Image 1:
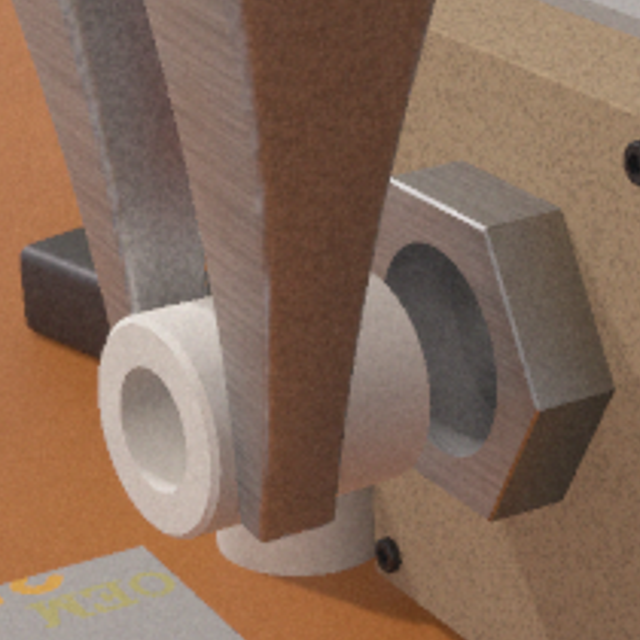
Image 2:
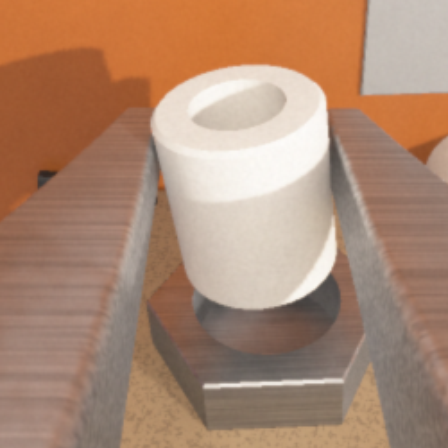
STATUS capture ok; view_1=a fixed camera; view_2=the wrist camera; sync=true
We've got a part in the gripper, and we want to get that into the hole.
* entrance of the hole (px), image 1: [437, 350]
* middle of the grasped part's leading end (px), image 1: [364, 372]
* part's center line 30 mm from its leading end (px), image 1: [164, 426]
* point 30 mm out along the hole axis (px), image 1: [234, 404]
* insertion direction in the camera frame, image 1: [0.87, -0.25, 0.42]
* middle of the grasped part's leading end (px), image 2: [259, 250]
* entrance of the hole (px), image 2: [266, 295]
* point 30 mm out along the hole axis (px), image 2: [262, 166]
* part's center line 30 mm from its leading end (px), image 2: [238, 112]
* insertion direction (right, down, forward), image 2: [0.05, 0.87, 0.49]
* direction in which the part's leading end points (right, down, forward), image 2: [0.14, 0.84, 0.52]
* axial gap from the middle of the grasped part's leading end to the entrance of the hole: 11.5 mm
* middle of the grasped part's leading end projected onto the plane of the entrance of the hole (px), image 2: [261, 295]
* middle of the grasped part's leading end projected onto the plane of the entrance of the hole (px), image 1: [441, 351]
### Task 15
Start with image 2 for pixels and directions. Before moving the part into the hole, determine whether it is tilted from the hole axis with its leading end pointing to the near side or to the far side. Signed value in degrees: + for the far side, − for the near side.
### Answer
2
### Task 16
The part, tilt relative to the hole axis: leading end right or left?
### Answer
right
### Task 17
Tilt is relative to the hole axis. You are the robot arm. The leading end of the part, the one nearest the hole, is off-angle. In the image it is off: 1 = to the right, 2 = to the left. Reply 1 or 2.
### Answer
1
